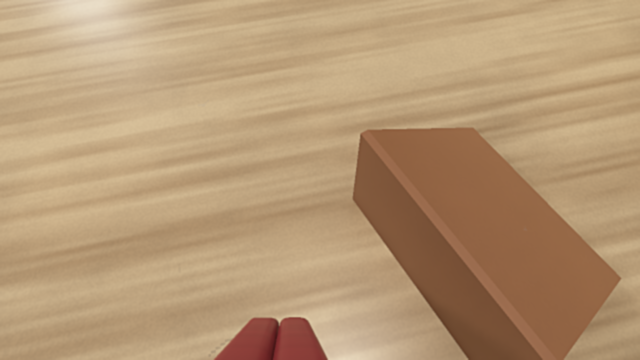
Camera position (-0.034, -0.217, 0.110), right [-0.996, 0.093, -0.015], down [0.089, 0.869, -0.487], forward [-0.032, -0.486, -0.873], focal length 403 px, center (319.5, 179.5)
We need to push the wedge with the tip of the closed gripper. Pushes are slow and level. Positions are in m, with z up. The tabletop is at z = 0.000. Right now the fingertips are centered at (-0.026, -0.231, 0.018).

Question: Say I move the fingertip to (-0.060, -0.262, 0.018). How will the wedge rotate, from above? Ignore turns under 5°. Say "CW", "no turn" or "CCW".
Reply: CW
